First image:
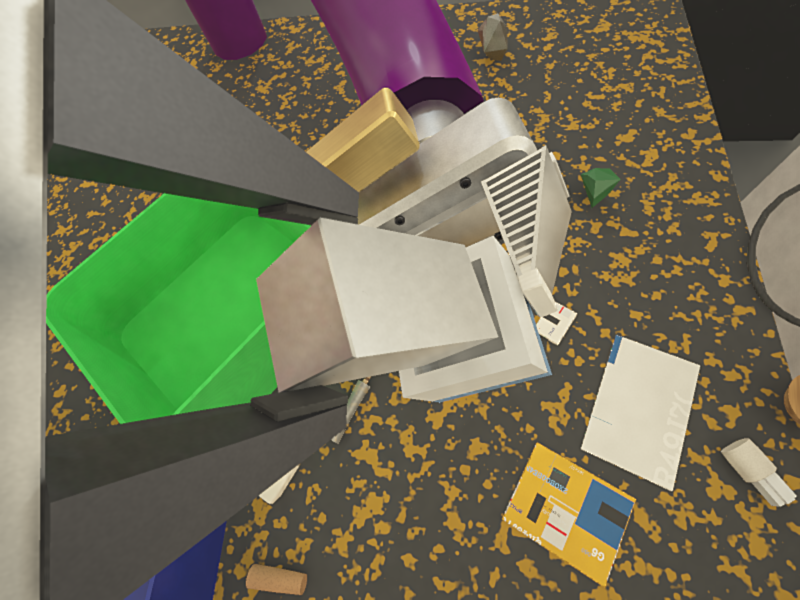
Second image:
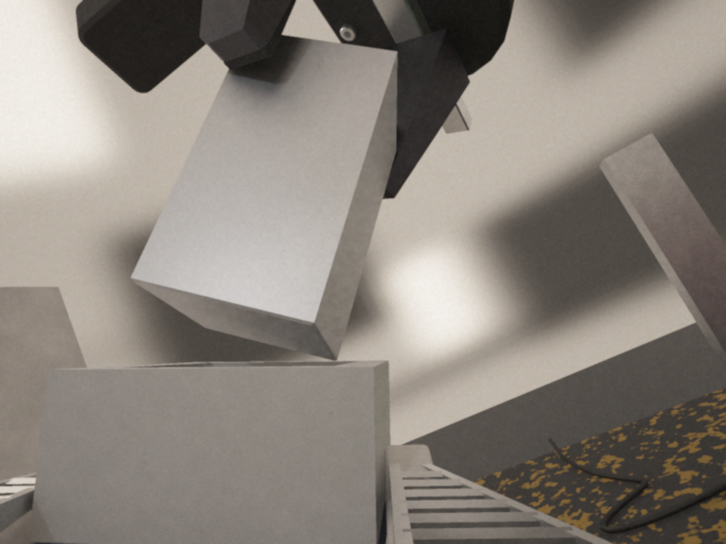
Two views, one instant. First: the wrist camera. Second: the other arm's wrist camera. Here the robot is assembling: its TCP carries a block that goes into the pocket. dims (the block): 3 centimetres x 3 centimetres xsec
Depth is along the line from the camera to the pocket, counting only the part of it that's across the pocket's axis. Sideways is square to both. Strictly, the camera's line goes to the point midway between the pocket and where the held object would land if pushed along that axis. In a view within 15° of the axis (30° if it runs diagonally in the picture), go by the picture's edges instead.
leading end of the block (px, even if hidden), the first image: (444, 308)
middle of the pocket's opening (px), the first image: (447, 317)
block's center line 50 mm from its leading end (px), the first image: (312, 311)
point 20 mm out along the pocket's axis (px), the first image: (418, 301)
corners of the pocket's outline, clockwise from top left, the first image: (400, 291), (480, 257), (505, 349), (414, 375)
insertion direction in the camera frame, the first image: [0.54, 0.27, 0.80]
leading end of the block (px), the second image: (248, 326)
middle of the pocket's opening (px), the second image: (259, 363)
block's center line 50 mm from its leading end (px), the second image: (325, 110)
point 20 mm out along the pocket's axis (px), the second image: (262, 255)
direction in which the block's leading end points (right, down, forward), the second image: [-0.25, 0.91, -0.34]
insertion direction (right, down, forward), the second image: [0.01, 0.98, -0.18]
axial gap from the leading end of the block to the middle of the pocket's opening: 7 mm
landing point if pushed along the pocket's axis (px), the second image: (246, 364)
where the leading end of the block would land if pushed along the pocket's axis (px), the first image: (452, 313)
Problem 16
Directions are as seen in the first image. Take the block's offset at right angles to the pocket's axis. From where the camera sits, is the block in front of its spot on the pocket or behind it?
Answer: in front
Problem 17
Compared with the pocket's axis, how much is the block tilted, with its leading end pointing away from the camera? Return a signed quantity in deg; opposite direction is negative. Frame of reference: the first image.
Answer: -2
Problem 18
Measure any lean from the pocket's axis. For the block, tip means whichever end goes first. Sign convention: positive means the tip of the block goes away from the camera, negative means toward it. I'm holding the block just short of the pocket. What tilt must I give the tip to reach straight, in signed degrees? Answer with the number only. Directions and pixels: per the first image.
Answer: 2
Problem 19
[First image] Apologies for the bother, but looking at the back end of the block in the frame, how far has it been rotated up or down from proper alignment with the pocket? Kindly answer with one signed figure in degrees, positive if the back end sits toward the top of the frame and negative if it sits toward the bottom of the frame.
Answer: -18°
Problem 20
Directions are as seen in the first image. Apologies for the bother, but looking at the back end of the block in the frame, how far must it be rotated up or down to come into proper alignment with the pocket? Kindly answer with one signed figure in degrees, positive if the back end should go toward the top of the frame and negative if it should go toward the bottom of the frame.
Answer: +18°
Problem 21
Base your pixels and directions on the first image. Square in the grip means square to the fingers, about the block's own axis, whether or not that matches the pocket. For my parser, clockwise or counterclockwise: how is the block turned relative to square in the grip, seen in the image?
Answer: counterclockwise
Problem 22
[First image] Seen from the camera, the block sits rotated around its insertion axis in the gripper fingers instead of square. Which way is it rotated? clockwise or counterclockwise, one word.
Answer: counterclockwise
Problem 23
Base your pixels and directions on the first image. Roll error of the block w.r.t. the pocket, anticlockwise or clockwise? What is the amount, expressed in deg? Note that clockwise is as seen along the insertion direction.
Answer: anticlockwise, 1 degree
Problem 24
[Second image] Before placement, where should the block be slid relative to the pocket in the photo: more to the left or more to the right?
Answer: It should be slid more to the right.
